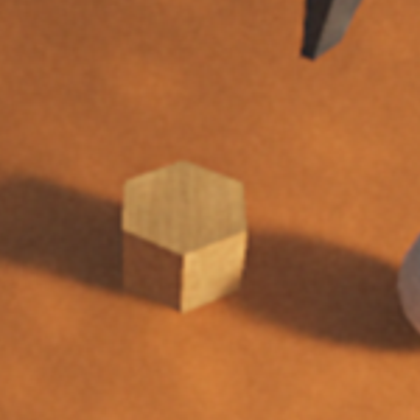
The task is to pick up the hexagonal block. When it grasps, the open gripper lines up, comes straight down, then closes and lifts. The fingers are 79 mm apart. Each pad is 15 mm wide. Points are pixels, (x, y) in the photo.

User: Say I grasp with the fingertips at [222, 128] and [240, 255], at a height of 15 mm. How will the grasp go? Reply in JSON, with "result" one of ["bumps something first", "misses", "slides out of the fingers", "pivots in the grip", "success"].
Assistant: {"result": "bumps something first"}
